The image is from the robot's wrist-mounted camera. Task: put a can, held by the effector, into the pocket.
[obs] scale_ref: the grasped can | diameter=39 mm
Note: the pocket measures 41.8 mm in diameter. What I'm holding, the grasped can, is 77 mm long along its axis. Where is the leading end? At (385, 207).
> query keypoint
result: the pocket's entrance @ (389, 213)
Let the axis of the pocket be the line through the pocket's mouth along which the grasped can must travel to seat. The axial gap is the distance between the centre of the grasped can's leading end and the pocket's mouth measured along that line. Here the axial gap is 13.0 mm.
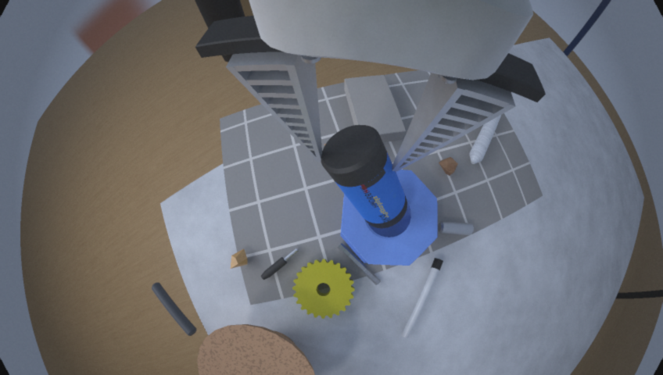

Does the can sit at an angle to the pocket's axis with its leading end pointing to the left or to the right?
Right
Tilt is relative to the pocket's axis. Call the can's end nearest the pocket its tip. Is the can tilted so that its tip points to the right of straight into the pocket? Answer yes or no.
yes
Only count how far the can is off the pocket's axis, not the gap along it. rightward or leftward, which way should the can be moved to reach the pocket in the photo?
rightward
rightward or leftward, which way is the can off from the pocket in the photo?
leftward
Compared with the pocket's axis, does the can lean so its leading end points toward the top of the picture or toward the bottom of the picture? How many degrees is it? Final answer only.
19° down
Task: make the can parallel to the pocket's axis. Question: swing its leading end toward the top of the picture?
Yes
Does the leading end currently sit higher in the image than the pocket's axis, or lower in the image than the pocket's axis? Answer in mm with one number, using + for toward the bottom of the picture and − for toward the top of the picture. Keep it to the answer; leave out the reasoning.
-3
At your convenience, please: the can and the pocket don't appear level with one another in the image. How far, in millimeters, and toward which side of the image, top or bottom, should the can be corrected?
Toward the bottom, 3 mm
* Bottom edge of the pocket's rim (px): (390, 237)
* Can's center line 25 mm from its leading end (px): (375, 191)
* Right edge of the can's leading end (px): (405, 202)
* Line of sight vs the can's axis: 34°
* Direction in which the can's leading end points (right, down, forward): [0.45, 0.55, 0.70]
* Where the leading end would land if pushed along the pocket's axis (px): (382, 211)
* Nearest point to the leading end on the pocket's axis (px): (392, 210)
